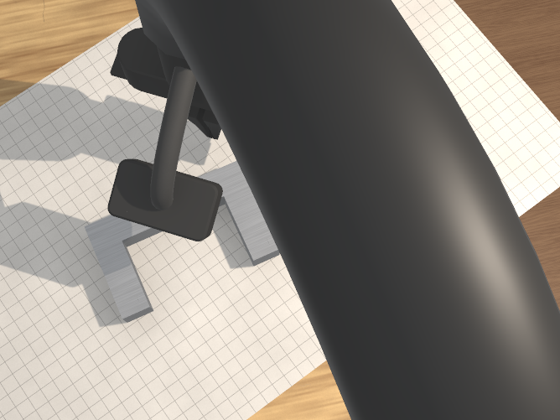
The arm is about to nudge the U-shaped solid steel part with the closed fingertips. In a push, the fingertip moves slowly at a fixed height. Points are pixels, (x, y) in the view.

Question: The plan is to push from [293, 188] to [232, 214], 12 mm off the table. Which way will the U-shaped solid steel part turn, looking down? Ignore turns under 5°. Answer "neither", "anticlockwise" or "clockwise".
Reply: neither
